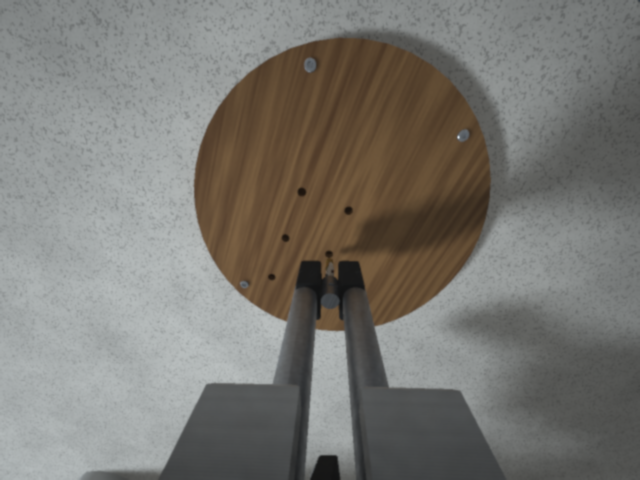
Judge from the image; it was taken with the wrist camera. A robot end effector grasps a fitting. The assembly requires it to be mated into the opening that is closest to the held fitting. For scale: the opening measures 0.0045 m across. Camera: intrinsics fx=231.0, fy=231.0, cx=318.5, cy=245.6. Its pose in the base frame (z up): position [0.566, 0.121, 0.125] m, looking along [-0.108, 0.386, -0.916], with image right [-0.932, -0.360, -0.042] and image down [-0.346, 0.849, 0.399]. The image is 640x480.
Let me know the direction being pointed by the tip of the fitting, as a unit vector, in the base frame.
[0.00, 0.02, -1.00]
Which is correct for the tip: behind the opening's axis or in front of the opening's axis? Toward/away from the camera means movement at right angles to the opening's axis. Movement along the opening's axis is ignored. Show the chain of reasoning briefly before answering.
Tip at [329, 261], opening at [329, 254]
Gap along the axis ≈ 6.6 mm
Pushed straight in, it lands at [329, 255]
Its miss has a component of 1.8 px away from the viewer
Scale that way ≈ 1.63 px/mm
Offset = 1.8 / 1.63 = 1.1 mm
Answer: Behind
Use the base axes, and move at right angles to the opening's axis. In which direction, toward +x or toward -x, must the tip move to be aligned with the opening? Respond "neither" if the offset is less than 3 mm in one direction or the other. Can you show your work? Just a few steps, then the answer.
Move to the right ≈ -0.2 mm, along [-0.93, -0.37, 0.00]
Move away from the viewer ≈ -1.1 mm, along [-0.37, 0.93, 0.00]
x: -0.2 × -0.93 + -1.1 × -0.37 = 0.6 mm
Answer: neither
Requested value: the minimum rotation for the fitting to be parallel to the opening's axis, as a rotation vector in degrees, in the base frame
[-1, 0, 0]
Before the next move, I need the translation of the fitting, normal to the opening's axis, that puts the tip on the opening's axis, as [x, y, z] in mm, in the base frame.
[0.6, -0.9, 0.0]
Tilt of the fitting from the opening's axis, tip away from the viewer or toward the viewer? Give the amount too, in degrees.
1° away
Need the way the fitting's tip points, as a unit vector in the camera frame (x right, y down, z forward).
[0.04, -0.38, 0.92]
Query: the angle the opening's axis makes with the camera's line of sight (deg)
25
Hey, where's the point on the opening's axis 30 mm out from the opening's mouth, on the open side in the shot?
[328, 284]
